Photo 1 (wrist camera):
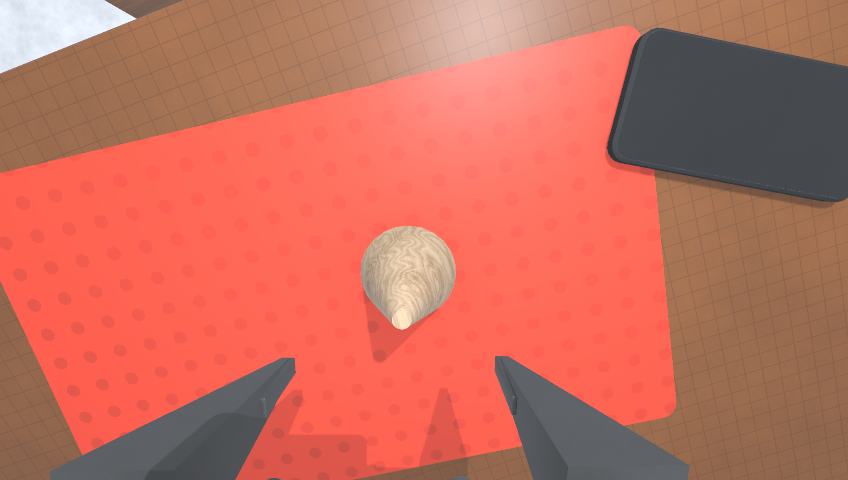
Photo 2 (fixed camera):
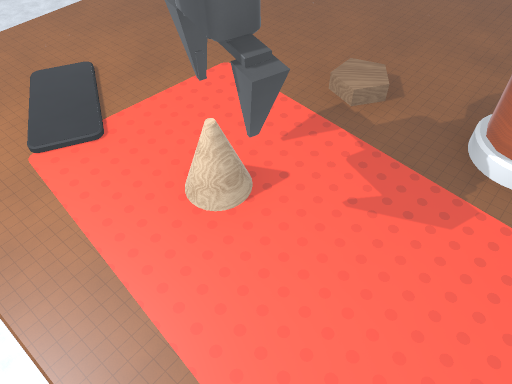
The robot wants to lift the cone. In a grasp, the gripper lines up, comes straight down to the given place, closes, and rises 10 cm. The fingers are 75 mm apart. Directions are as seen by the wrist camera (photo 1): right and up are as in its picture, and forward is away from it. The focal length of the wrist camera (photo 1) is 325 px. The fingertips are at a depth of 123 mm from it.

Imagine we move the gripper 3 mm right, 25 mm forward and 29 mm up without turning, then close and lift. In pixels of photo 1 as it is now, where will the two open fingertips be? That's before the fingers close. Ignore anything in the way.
(323, 278) and (488, 278)

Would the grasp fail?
Yes
